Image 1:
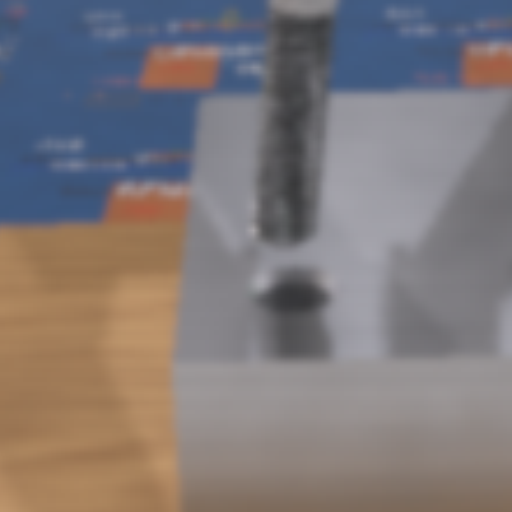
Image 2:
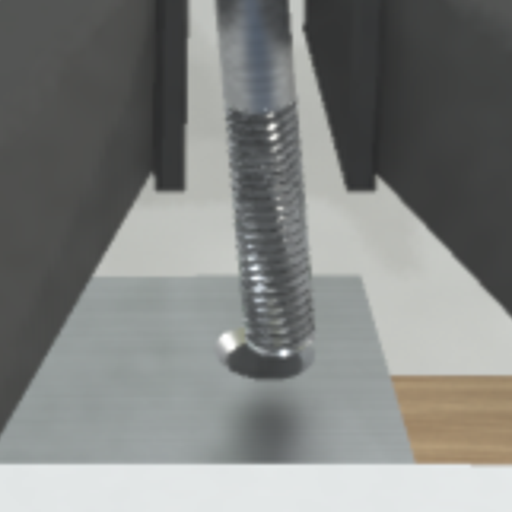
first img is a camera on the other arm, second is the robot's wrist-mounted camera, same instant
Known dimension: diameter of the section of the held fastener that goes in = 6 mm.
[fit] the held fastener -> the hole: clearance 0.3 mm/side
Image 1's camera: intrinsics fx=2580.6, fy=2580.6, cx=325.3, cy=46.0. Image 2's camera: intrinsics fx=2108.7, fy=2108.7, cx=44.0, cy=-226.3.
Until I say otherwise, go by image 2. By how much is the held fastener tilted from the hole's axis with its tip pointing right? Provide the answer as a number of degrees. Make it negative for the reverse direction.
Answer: 6
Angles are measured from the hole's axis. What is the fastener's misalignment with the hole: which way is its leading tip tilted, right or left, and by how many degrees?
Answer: Right, 6 degrees
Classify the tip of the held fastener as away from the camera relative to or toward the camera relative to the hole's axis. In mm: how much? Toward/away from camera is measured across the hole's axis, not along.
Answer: Toward, 3.3 mm
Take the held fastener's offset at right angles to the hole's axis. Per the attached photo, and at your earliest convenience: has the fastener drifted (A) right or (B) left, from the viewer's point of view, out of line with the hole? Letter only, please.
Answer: A
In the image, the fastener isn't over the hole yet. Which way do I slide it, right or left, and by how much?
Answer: Left, 1.3 mm
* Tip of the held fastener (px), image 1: (283, 234)
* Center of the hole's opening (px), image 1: (293, 289)
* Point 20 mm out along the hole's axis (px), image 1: (286, 78)
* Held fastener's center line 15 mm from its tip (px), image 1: (296, 78)
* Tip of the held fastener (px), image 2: (280, 337)
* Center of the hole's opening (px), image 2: (264, 352)
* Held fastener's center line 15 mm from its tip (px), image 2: (266, 174)
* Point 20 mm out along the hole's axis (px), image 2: (271, 136)
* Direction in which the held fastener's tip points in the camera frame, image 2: [0.11, 0.95, 0.29]
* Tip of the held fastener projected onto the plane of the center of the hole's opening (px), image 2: (279, 375)
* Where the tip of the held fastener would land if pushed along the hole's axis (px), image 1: (284, 270)
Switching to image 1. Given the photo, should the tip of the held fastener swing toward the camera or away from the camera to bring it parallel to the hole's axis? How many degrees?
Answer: 0°
